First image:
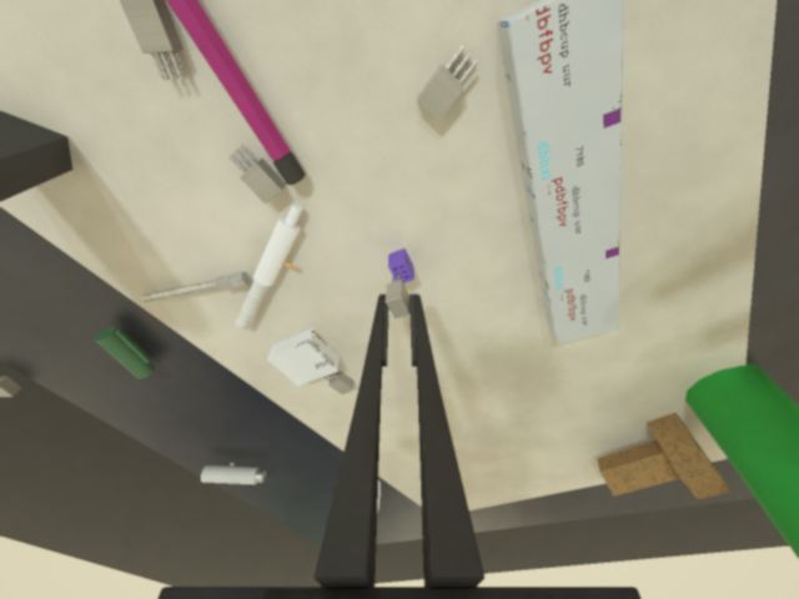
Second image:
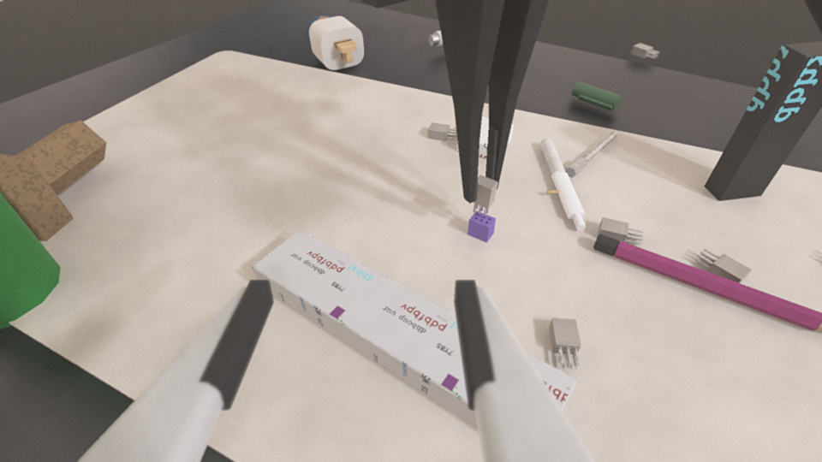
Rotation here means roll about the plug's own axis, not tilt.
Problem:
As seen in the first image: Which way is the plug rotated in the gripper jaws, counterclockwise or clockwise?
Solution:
Counterclockwise

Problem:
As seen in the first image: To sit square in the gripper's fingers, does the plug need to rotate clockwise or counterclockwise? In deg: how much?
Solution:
Clockwise, 23°

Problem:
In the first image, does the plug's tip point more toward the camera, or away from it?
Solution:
Away

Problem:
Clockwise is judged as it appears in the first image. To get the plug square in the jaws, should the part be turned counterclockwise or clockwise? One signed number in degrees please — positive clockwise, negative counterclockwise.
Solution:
+23
